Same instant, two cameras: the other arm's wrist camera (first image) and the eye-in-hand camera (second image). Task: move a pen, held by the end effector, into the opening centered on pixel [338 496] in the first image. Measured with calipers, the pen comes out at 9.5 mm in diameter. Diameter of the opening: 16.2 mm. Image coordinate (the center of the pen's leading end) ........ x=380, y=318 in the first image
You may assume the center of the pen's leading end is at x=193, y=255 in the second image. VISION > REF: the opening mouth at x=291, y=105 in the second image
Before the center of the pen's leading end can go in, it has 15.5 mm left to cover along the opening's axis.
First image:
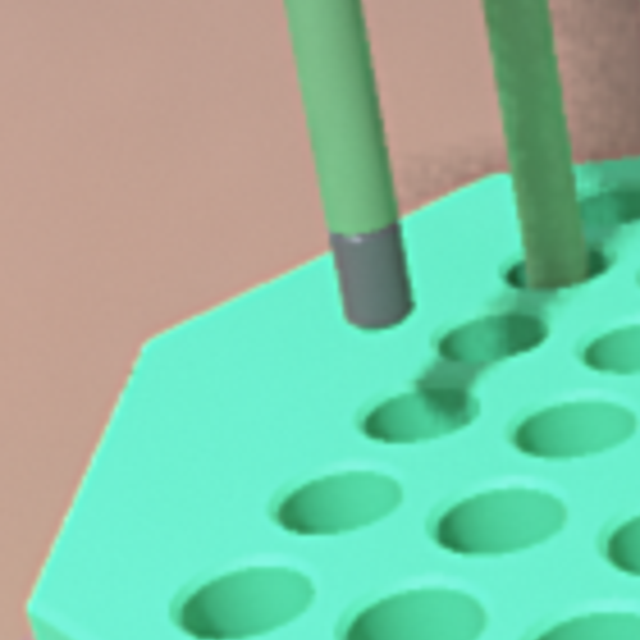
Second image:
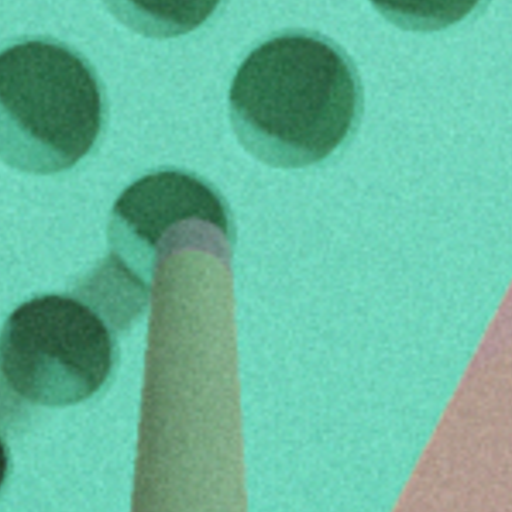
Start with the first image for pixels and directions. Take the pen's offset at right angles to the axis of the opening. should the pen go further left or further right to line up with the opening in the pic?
further left
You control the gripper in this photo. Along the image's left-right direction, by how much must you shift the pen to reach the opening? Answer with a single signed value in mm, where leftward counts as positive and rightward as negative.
+10 mm
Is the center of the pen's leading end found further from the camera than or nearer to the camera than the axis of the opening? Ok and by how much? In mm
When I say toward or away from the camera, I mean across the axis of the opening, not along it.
16 mm further
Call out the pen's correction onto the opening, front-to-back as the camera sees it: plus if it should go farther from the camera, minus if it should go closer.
-16 mm
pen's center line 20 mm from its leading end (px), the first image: x=355, y=177
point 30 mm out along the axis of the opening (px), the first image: x=292, y=283
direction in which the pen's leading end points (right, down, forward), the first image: [0.15, 0.90, 0.41]
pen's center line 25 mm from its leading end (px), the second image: x=192, y=323
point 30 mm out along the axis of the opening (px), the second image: x=310, y=161
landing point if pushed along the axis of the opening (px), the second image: x=192, y=221
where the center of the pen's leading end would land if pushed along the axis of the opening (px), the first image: x=401, y=421
